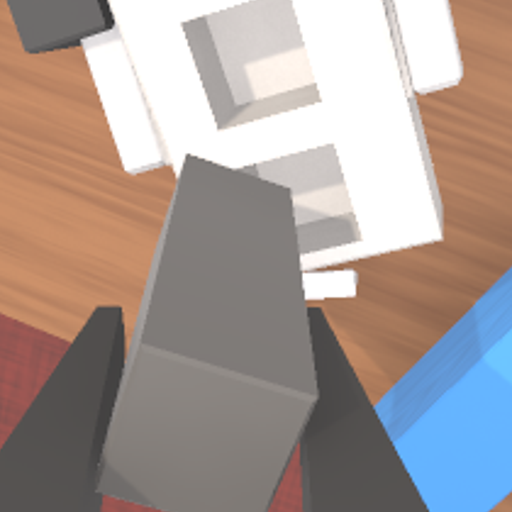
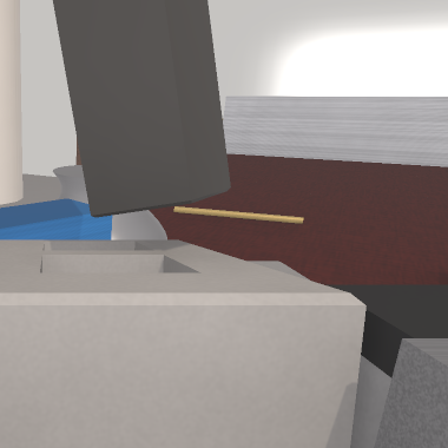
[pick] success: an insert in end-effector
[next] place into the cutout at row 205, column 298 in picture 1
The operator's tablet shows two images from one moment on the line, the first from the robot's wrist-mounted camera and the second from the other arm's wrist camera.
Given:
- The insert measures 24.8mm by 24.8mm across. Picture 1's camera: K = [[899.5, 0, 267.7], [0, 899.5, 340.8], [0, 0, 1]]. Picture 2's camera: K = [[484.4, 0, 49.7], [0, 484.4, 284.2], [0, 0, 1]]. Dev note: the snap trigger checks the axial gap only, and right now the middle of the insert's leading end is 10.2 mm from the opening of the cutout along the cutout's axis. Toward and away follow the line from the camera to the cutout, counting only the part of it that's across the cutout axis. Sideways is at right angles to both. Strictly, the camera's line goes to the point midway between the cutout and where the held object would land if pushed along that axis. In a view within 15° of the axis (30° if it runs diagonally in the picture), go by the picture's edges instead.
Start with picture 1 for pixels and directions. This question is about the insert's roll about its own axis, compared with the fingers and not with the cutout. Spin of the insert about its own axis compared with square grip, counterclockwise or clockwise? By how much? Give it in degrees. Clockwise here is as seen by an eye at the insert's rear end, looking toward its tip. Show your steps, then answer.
Across its tip, its midline runs from (173, 203) to (269, 235)
Square in the fingers, that would run from (171, 219) to (272, 219)
So it's rolled about 19° clockwise
Answer: 19 degrees clockwise
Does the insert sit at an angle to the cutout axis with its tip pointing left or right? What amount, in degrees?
8 degrees left
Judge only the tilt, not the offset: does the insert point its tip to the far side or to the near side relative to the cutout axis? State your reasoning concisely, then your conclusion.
If it were straight, the insert would be seen about 26° from end-on
It's seen about 19° from end-on
Its rear end leans 26 - 19 = 7° to the near side, so its tip points to the far side
Answer: far side
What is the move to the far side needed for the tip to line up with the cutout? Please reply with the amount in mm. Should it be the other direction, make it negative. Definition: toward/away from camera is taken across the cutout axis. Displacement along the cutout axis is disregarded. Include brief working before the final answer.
Picture 1: tip at (221, 219), cutout at (298, 205)
Picture 2: tip at (162, 204), cutout at (93, 245)
Let g be the gap along the axis, d the offset away from picture 1's camera, and s the offset to the right in picture 1
s ≈ -15.1 mm
In picture 1 it looks 8.9 mm out along the axis: 0.39 g + 0.92 d + 0.08 s = 8.9
In picture 2 it looks 9.9 mm out along the axis: 1.0 g + 0.07 d + 0.05 s = 9.9
Solving: g = 10.2 mm, d = 6.7 mm
Answer: -6.7
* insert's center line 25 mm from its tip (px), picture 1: (218, 259)
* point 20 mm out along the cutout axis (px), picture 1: (286, 239)
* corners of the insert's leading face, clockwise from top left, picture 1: (188, 155), (286, 189), (252, 279), (158, 248)
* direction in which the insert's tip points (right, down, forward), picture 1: [-0.02, -0.45, 0.89]
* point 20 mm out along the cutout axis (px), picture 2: (94, 163)
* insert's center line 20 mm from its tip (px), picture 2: (149, 118)
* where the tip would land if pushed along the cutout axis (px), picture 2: (160, 246)
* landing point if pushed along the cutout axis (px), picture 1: (230, 203)
